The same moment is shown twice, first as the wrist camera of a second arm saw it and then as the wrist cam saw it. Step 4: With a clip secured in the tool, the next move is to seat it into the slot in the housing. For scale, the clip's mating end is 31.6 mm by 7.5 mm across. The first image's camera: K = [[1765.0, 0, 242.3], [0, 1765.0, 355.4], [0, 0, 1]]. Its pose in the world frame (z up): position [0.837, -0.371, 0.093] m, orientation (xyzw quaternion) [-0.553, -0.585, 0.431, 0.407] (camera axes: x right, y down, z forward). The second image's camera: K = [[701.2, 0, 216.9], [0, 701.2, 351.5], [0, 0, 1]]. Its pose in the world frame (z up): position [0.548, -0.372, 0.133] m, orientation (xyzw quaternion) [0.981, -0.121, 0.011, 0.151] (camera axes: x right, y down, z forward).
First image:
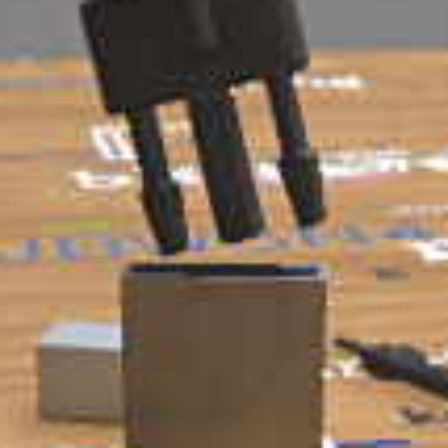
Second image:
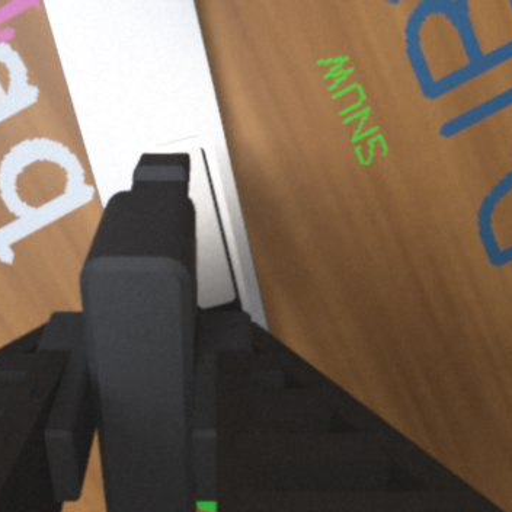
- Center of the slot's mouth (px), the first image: (224, 269)
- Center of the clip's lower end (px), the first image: (243, 239)
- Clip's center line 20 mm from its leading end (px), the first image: (215, 125)
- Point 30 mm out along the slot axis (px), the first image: (223, 92)
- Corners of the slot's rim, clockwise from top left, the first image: (132, 262), (319, 265), (318, 277), (127, 274)
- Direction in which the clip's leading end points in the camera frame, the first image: [0.24, 0.96, 0.16]
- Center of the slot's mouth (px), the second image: (204, 248)
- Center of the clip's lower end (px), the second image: (169, 241)
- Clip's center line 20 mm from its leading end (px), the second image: (160, 301)
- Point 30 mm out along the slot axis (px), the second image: (213, 285)
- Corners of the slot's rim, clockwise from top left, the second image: (155, 155), (203, 143), (248, 333), (204, 344)
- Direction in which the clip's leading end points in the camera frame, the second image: [0.00, -0.54, 0.84]
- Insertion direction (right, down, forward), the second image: [-0.06, -0.29, 0.95]
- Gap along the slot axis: 4.1 mm
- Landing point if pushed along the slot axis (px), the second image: (169, 238)
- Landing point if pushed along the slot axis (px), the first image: (243, 262)
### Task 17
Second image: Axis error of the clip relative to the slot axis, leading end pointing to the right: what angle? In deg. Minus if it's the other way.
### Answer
3
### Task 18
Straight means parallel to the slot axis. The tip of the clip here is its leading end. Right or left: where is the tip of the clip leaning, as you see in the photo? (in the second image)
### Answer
right
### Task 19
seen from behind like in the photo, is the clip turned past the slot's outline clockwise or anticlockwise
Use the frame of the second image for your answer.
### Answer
clockwise
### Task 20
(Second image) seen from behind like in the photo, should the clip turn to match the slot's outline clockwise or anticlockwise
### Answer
anticlockwise
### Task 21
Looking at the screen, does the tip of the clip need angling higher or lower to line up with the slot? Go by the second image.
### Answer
Lower
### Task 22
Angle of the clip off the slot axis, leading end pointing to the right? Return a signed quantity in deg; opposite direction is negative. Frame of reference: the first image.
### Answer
14
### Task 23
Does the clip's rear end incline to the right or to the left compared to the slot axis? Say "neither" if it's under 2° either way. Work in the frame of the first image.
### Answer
Left
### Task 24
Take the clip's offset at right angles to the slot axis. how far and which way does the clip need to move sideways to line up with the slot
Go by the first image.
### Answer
3.3 mm left
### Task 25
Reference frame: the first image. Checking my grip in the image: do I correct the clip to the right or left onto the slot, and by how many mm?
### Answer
Left, 3.3 mm
